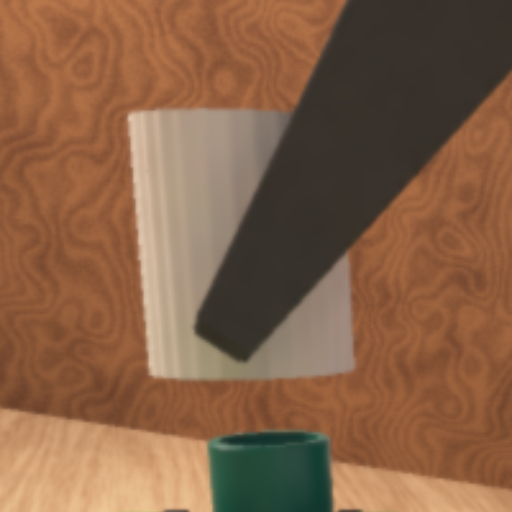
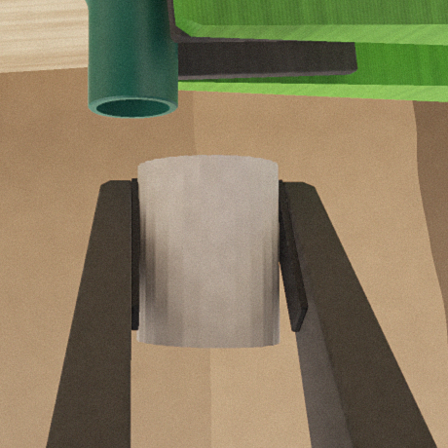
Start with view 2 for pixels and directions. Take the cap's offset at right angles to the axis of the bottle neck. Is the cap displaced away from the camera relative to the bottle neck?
Yes

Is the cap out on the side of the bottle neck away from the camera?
Yes

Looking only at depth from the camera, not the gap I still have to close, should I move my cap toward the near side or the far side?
Toward the near side.

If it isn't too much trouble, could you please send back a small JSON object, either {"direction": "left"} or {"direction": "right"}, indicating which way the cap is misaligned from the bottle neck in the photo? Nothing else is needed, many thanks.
{"direction": "right"}

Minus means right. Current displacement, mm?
-8.7 mm
